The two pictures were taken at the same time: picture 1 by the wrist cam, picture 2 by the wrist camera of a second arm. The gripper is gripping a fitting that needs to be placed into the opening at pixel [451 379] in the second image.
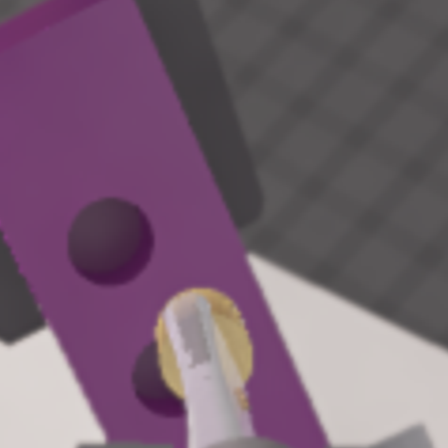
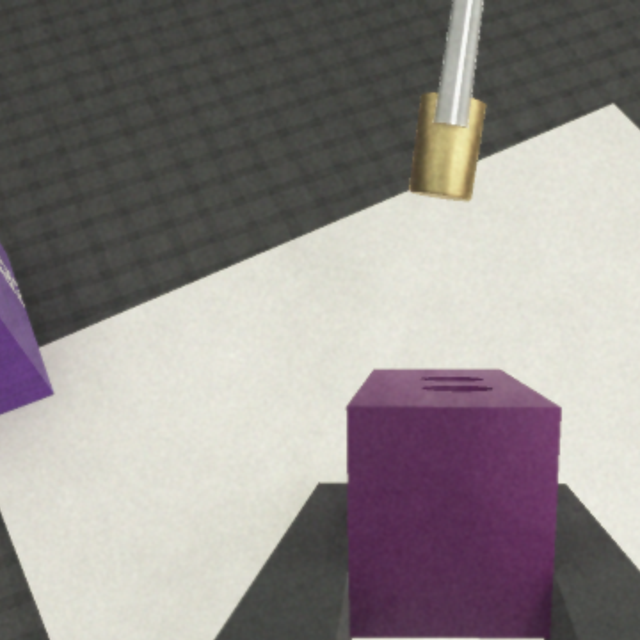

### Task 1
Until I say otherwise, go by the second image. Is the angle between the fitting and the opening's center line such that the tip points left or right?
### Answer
left
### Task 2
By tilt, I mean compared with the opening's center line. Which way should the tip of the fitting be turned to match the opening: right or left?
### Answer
Right
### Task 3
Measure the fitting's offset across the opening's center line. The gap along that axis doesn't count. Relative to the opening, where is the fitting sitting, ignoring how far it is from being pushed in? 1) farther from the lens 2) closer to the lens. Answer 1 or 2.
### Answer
2
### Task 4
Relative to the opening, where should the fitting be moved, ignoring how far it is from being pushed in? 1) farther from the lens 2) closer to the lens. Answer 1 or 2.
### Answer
1
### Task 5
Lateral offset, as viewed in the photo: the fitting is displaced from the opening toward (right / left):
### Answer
Left
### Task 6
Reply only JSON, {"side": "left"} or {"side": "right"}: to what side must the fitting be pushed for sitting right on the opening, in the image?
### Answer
{"side": "right"}
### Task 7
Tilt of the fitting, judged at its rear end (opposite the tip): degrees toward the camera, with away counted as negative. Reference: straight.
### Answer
4°
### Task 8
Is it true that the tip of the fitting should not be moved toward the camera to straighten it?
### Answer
No
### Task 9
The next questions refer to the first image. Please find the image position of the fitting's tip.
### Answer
(199,330)
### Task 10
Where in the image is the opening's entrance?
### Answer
(174,376)
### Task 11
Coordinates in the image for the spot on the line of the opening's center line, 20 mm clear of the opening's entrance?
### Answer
(217,433)
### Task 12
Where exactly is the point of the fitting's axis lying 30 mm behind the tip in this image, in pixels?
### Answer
(223,428)
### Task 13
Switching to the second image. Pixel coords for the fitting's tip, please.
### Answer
(439,196)
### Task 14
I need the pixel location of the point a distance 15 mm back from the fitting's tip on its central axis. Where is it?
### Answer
(460,50)
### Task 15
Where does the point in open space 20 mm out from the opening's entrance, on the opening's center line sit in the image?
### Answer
(454,219)
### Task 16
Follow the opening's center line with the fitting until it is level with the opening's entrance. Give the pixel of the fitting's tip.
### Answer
(437,384)
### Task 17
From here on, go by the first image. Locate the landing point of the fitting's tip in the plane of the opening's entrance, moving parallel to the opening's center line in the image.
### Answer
(154,280)
